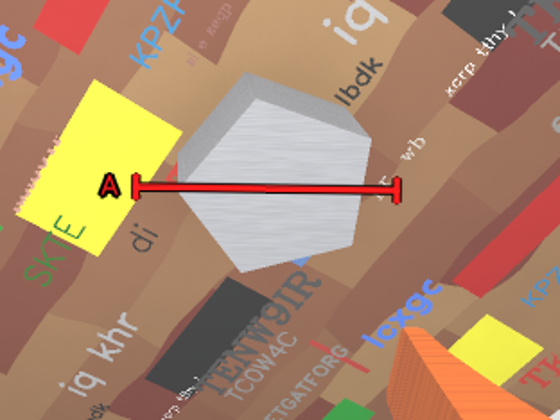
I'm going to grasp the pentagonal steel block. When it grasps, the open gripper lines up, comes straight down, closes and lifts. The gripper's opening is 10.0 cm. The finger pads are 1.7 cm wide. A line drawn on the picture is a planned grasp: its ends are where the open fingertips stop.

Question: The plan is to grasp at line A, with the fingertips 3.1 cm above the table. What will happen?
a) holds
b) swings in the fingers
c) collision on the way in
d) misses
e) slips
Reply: a
